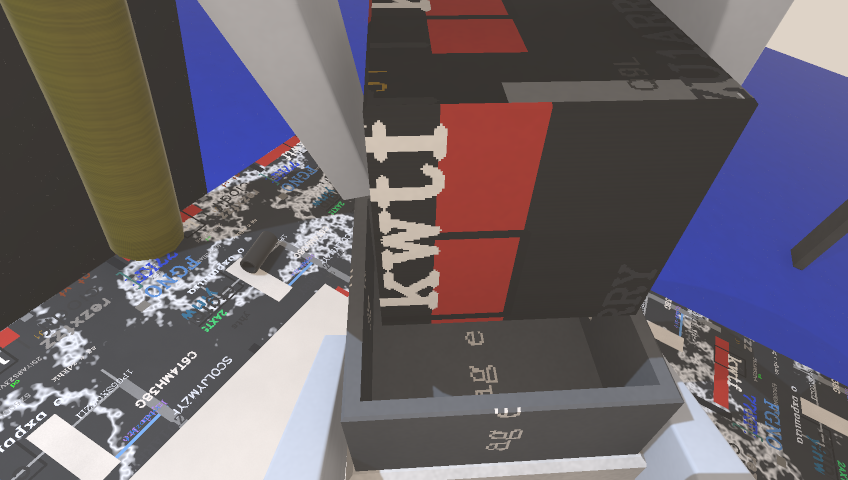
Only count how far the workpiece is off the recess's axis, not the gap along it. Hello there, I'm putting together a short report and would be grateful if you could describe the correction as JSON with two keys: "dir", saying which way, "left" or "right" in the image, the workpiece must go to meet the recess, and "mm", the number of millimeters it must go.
{"dir": "right", "mm": 0.8}
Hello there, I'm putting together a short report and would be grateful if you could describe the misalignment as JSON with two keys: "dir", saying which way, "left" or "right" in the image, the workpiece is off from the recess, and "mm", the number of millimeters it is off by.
{"dir": "left", "mm": 0.8}
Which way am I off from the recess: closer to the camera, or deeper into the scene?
Deeper into the scene.
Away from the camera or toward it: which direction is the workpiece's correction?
Toward the camera.
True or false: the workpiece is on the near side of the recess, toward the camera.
False
